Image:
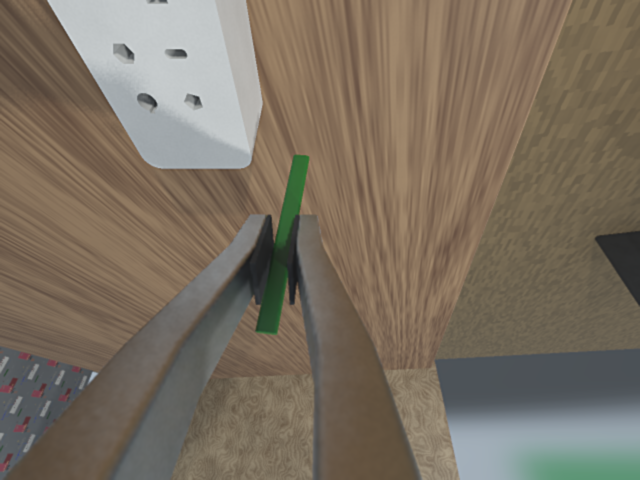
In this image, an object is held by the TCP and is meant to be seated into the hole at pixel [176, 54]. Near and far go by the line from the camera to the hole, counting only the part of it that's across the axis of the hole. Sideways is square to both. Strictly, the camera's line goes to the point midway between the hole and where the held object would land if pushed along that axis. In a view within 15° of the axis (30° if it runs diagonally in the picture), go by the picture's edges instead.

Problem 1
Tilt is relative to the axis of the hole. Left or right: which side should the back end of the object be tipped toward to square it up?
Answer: Right
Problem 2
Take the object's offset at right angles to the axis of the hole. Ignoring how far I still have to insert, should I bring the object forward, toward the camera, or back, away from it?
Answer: I should bring it forward.
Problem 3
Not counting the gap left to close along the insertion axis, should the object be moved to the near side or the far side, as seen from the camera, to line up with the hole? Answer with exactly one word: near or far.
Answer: near
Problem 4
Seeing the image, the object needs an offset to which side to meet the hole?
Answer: The left
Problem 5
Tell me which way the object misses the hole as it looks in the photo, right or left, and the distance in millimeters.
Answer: Right, 55.0 millimeters
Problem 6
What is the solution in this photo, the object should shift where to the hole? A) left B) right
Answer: A
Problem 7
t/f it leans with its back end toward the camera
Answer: false
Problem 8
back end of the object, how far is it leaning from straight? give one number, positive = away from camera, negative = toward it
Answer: +10°
